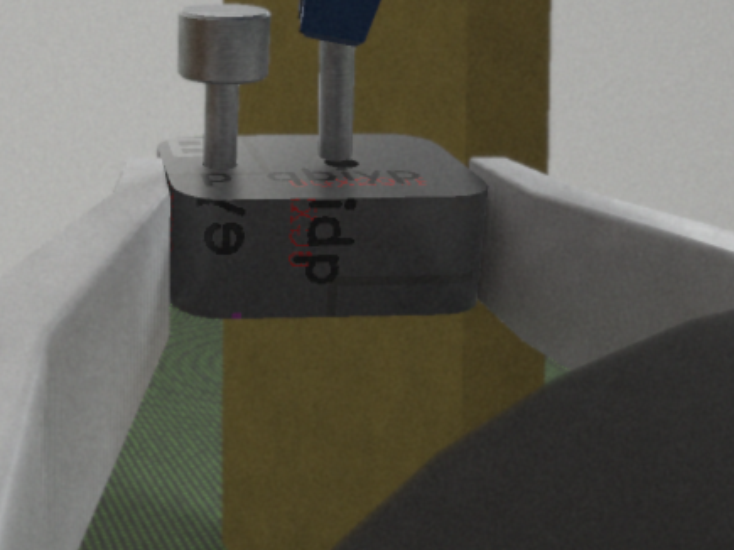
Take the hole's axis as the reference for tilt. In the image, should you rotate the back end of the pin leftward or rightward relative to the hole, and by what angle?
Rightward, 2°
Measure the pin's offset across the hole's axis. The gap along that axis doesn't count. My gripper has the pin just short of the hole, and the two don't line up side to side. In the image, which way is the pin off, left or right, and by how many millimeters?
Left, 1.0 mm
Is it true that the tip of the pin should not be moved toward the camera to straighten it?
No
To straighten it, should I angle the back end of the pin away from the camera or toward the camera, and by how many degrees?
Away from the camera, 7 degrees
